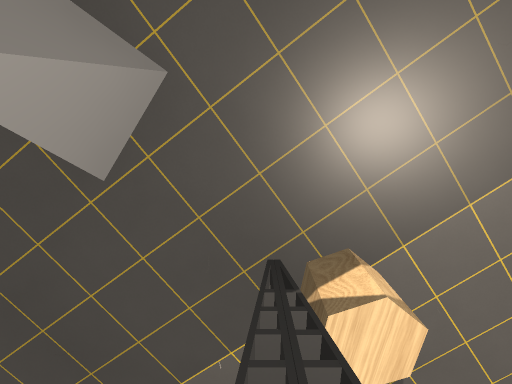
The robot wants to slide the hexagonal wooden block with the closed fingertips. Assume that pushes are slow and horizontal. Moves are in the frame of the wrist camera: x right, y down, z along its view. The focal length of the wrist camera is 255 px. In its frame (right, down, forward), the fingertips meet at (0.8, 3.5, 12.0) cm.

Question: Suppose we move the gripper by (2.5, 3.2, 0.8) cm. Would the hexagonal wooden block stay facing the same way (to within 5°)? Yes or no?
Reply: No

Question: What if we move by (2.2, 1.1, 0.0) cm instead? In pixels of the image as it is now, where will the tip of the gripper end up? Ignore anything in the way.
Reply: (319, 289)
